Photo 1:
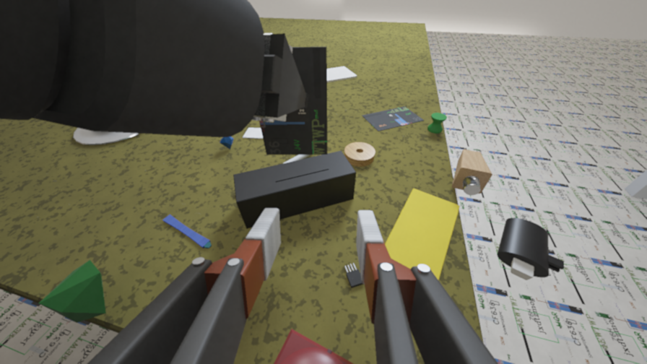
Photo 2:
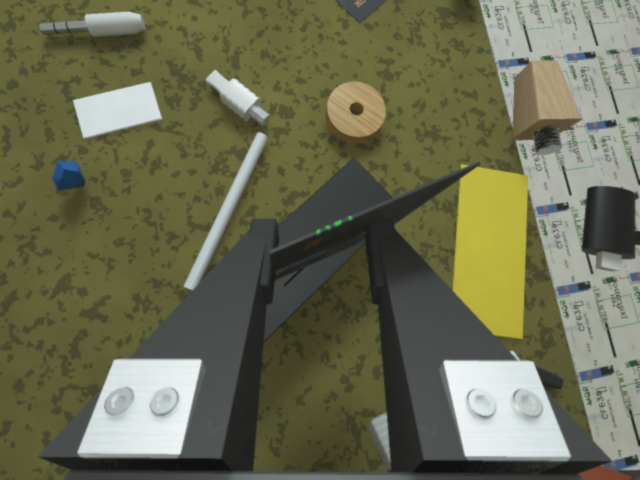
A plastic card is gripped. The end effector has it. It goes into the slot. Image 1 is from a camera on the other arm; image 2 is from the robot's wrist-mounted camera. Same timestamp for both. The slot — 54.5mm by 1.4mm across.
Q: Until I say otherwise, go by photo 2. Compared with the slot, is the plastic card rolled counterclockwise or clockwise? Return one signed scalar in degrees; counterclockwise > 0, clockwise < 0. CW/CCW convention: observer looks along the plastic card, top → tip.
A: -20

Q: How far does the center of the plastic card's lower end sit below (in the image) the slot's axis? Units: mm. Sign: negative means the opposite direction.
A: 7

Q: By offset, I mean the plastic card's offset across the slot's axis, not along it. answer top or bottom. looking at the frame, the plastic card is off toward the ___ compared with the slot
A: bottom

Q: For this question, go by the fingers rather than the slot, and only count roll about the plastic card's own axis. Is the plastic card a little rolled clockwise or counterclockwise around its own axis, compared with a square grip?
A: counterclockwise

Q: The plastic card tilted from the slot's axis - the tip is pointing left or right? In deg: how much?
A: 0°
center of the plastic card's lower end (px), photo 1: (297, 154)
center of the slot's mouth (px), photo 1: (302, 175)
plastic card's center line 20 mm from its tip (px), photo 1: (294, 135)
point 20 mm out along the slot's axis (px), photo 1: (301, 159)
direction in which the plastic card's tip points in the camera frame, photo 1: [0.01, 0.74, 0.68]
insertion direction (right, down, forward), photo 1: [0.01, 0.74, 0.68]
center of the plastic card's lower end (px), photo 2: (328, 255)
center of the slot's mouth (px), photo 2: (321, 250)
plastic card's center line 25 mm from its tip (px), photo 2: (337, 247)
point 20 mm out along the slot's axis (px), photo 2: (325, 244)
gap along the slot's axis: 30 mm
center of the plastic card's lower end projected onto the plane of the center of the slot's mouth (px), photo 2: (321, 263)
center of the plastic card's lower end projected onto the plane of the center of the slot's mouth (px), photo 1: (299, 179)
